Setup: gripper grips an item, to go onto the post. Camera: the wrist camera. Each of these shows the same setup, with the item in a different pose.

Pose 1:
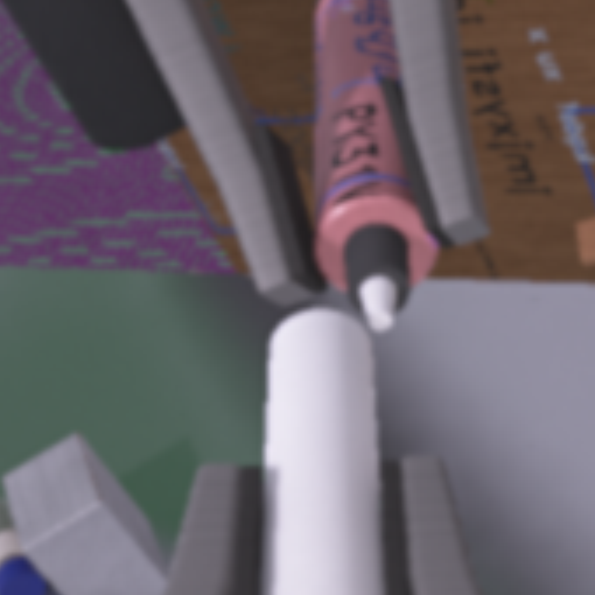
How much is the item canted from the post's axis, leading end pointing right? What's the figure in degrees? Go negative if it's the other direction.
0
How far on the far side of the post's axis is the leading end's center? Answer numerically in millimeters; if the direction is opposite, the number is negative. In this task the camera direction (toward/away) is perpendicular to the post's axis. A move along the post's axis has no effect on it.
2.4
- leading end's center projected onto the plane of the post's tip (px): [321, 338]
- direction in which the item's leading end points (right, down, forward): [-0.03, -0.48, 0.88]

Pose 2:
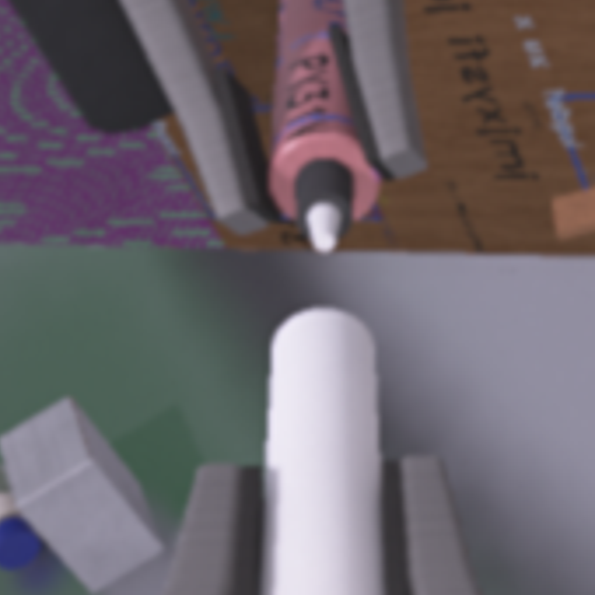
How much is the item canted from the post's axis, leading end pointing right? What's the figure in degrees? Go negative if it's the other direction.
0
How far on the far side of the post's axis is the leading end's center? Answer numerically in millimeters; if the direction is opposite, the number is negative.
0.0
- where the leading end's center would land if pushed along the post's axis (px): [324, 242]
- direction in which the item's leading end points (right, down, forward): [-0.02, -0.48, 0.88]

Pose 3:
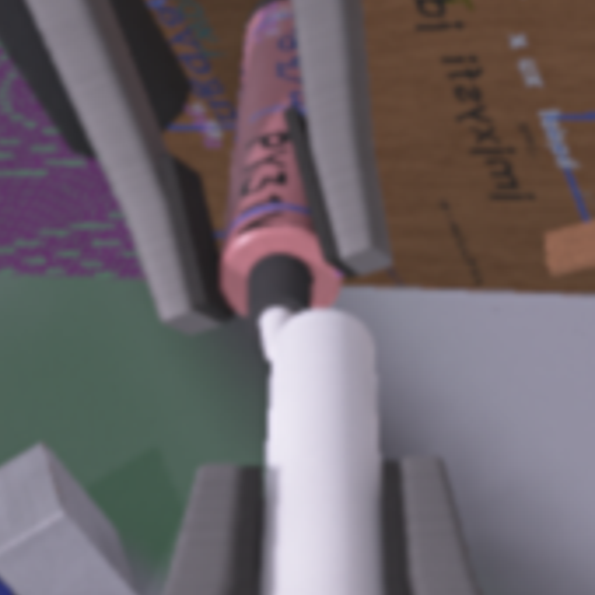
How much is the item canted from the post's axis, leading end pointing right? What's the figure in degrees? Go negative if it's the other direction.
0
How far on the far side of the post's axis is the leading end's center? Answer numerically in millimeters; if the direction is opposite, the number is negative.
-1.9
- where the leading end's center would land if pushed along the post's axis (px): [323, 341]
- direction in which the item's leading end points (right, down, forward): [-0.02, -0.48, 0.88]

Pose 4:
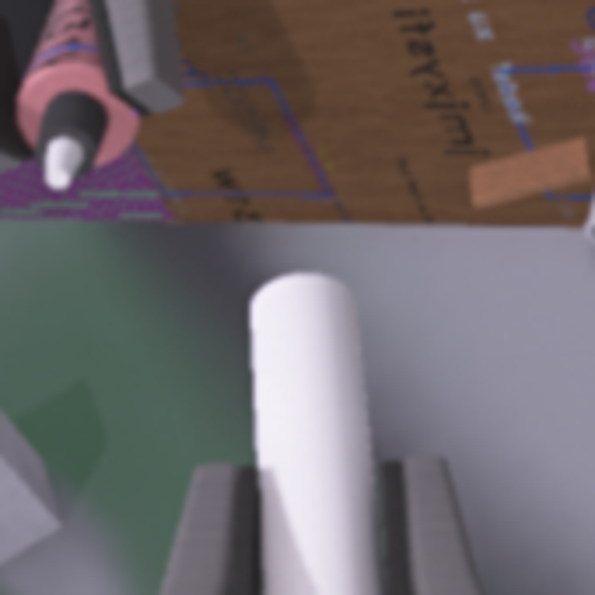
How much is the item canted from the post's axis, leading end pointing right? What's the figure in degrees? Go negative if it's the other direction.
-7
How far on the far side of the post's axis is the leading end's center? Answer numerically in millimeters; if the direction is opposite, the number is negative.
1.6
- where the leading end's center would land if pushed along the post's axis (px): [305, 227]
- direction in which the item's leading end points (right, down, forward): [-0.09, -0.71, 0.70]

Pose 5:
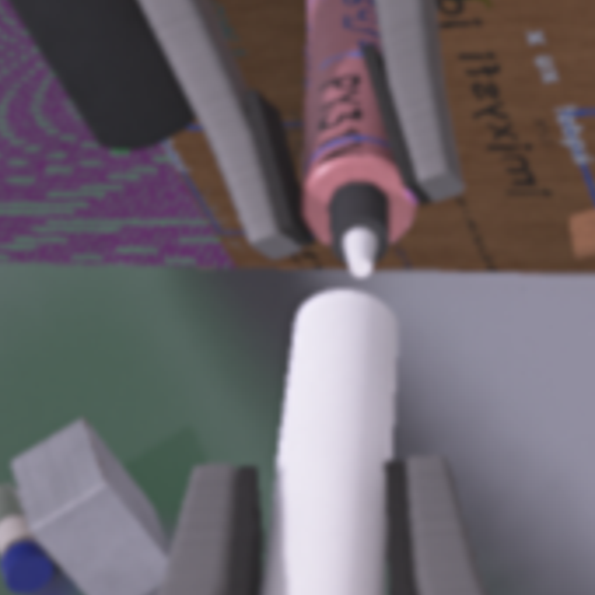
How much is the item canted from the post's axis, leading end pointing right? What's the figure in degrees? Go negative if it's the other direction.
5
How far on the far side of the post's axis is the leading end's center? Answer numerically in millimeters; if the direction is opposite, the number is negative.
-3.8
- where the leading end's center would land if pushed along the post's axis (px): [345, 245]
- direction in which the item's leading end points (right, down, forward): [0.06, -0.60, 0.80]

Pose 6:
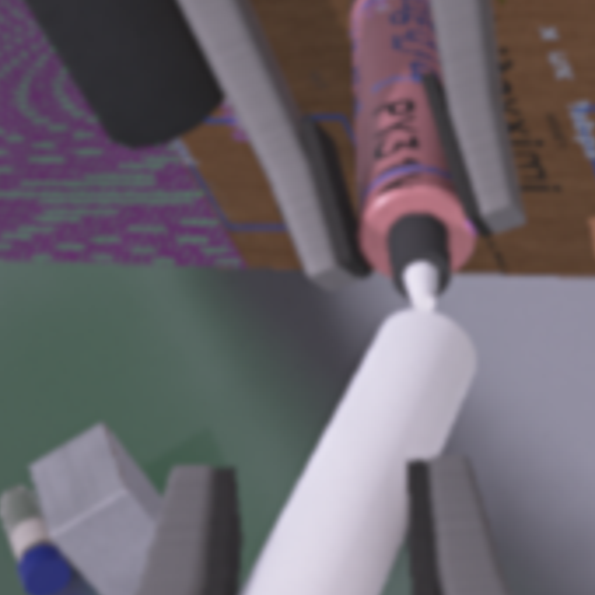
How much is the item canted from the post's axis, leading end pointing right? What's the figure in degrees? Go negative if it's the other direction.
21
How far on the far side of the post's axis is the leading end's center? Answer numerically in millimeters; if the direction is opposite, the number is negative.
-3.1
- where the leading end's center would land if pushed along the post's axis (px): [422, 285]
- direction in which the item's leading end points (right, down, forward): [0.33, -0.48, 0.81]

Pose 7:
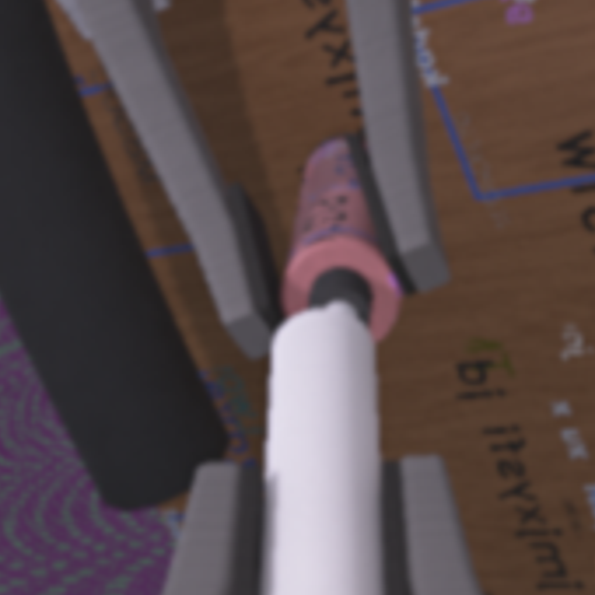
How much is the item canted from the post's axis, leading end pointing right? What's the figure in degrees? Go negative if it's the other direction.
-3
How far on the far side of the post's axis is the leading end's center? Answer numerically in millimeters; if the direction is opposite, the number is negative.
0.2
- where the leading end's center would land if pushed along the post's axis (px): [325, 334]
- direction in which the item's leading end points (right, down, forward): [-0.02, -0.48, 0.88]

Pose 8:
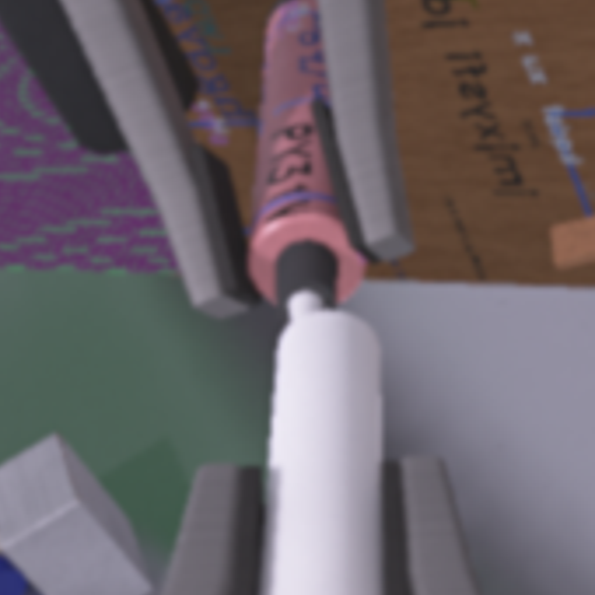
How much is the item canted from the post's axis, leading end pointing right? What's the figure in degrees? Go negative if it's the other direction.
1
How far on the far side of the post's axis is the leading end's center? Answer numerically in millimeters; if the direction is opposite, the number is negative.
-4.2
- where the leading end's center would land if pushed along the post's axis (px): [329, 309]
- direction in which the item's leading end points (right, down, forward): [0.00, -0.47, 0.88]
